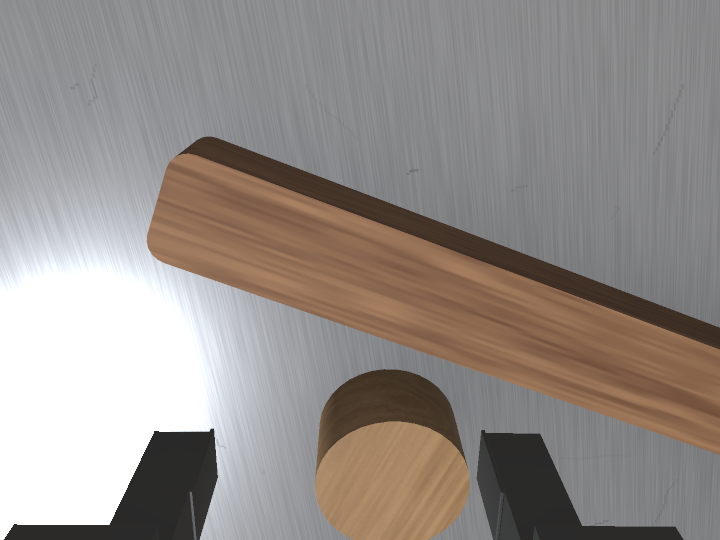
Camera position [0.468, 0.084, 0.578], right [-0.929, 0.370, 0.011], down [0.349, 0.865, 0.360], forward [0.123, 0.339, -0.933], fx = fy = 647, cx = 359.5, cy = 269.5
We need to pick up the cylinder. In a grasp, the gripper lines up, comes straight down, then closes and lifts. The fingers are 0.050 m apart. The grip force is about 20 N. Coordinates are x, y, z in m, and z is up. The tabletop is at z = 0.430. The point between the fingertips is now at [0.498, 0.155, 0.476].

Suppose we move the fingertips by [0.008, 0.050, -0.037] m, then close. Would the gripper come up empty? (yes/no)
yes
